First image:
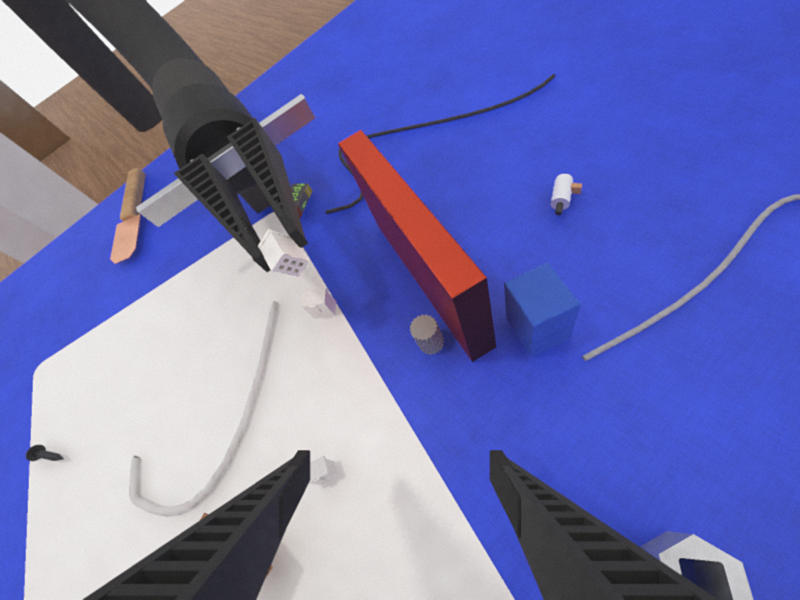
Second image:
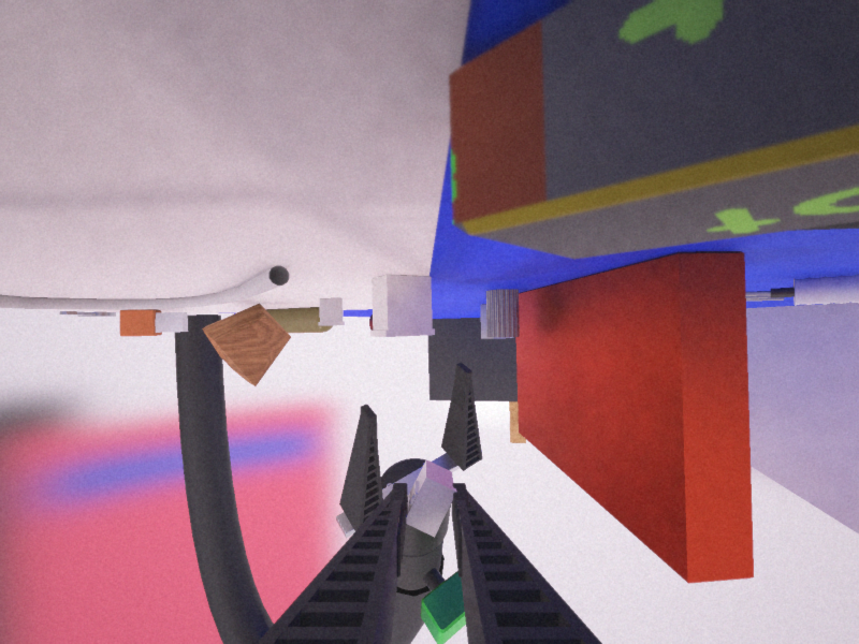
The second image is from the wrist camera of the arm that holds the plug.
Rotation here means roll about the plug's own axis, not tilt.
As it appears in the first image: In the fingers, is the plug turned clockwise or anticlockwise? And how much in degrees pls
26 deg anticlockwise
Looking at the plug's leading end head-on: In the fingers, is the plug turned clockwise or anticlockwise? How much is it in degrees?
26 deg anticlockwise
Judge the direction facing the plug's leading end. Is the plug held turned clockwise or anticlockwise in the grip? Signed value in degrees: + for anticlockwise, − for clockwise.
26
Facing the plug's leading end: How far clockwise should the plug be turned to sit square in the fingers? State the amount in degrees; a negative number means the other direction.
26
